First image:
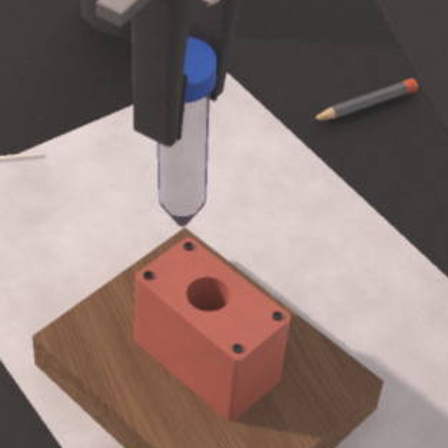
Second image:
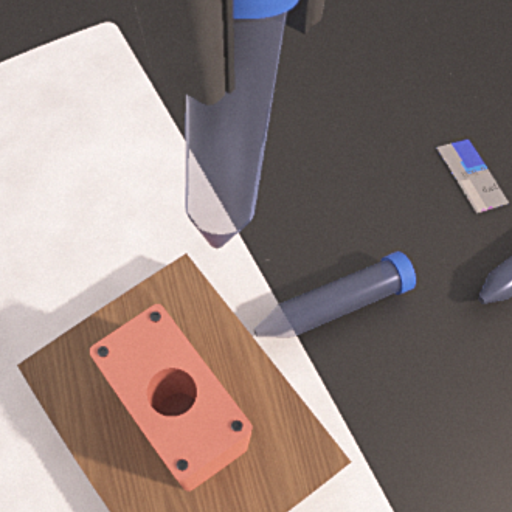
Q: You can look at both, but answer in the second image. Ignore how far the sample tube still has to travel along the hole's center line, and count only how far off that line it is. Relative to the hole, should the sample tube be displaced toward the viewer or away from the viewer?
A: Toward the viewer
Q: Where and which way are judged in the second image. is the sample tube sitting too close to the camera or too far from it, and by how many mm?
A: too far from the camera, 23 mm
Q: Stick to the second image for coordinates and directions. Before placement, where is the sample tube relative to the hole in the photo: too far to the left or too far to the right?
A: It's too far to the right.
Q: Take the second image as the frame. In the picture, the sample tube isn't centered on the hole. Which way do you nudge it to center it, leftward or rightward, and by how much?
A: Leftward, 24 mm
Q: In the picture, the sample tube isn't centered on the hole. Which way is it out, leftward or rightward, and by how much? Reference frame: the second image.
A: Rightward, 24 mm
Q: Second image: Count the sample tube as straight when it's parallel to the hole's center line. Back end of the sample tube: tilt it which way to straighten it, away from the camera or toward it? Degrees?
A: Toward the camera, 6°
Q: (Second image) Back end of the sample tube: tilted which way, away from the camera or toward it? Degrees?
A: Away from the camera, 6°
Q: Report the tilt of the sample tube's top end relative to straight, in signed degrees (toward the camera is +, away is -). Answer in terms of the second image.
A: -6°
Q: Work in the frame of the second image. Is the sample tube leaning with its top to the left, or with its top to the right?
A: Top to the right
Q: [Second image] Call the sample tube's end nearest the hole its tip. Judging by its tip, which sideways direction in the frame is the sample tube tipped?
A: Left
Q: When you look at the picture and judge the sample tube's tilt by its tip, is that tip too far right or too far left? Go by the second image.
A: The tip is too far left.
